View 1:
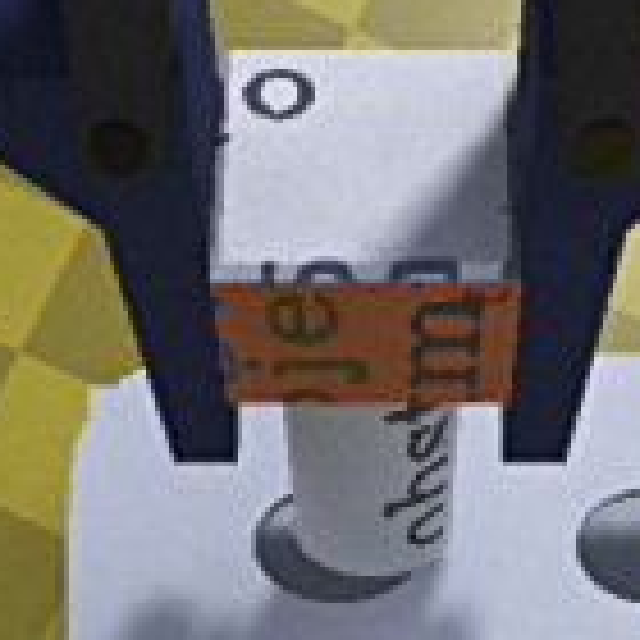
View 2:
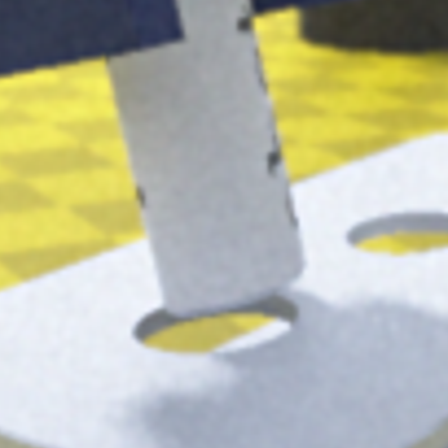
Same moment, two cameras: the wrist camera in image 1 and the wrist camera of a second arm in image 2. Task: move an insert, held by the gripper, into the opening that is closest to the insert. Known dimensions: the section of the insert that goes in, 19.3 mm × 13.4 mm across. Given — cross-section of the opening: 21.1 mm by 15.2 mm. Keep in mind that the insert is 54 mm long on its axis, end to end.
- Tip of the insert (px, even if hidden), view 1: [373, 534]
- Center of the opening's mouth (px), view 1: [337, 543]
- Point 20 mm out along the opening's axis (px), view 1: [334, 475]
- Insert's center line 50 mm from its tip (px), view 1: [367, 191]
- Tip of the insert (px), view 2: [238, 293]
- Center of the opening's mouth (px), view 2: [217, 320]
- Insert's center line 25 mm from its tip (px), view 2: [186, 67]
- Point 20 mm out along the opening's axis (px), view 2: [216, 137]
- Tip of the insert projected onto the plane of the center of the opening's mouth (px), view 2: [238, 308]
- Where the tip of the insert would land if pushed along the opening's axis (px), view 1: [373, 540]
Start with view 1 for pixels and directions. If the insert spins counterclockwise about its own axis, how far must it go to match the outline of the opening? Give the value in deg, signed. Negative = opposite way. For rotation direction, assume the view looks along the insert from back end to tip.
0
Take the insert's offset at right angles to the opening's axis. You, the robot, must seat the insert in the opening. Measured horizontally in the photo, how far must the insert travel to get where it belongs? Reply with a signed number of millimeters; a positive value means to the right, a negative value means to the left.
-4.5 mm
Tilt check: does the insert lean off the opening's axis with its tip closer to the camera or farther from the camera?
Closer
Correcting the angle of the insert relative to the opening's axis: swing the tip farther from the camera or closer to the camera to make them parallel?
Farther
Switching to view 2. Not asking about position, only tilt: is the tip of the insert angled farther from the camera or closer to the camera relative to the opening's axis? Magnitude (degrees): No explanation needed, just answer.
Closer, 8°
